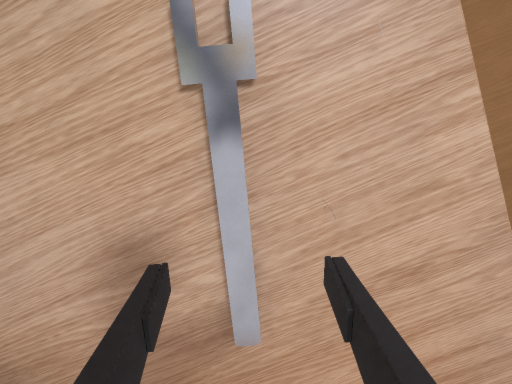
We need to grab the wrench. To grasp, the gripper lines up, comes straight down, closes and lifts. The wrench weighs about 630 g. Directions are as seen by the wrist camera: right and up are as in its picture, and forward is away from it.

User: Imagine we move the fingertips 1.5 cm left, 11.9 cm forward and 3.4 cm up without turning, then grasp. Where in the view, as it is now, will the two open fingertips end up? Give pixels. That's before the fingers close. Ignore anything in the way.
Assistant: [186, 189] and [271, 186]

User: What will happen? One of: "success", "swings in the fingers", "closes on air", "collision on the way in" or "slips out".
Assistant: success

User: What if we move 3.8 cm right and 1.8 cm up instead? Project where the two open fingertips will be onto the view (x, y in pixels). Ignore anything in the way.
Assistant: [269, 230] and [422, 224]

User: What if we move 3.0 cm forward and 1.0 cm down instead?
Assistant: [184, 282] and [312, 277]
